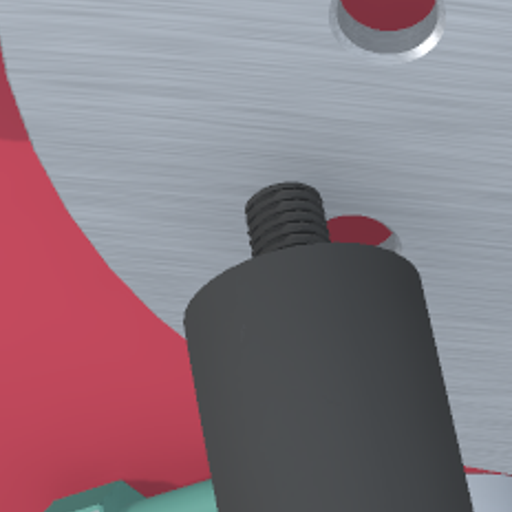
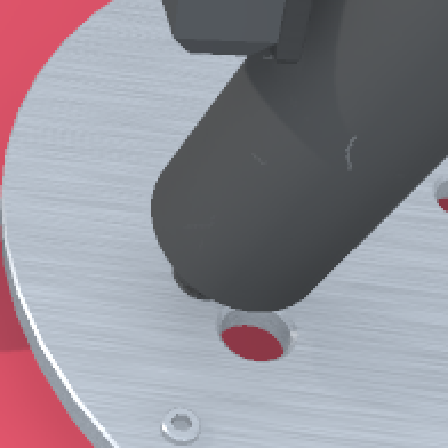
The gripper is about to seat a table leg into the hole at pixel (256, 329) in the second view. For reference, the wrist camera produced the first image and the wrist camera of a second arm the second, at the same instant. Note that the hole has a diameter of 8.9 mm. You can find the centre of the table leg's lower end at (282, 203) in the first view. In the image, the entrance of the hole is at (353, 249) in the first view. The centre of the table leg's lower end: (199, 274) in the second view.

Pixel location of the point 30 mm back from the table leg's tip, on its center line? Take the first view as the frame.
(340, 486)
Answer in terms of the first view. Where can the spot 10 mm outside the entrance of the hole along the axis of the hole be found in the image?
(349, 322)
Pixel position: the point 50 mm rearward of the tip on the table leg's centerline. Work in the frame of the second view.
(430, 6)
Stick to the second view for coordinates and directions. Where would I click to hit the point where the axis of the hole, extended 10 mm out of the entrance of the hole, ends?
(274, 275)
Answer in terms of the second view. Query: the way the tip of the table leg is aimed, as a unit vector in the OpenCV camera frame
[-0.26, 0.37, 0.89]
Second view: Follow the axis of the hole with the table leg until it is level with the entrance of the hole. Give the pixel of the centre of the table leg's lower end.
(197, 281)
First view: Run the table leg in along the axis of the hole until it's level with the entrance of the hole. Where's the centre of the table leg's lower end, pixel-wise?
(283, 194)
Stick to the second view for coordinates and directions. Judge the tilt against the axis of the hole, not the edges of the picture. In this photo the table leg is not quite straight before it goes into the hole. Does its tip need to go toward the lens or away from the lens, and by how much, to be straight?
Toward the lens, 9°
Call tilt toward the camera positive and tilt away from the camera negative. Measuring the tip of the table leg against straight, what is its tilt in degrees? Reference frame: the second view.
-9°
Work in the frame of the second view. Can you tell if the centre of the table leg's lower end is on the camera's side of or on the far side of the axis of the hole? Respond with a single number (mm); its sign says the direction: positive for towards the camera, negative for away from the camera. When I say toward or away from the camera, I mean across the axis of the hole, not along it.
-5
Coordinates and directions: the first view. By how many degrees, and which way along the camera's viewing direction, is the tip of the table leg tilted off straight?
12° toward the camera
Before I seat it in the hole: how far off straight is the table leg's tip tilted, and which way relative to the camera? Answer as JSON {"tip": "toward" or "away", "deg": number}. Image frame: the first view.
{"tip": "toward", "deg": 12}
